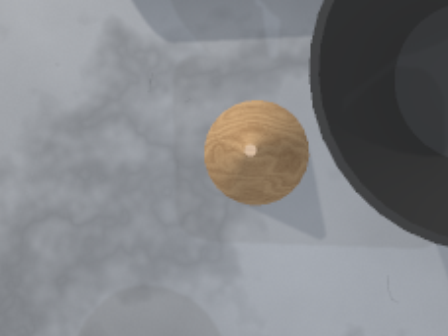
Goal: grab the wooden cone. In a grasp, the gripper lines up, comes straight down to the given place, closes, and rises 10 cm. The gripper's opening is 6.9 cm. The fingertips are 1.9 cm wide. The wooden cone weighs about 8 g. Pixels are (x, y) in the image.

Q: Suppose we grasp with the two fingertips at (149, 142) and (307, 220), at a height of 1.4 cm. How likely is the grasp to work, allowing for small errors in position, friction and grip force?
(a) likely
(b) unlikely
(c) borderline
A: b
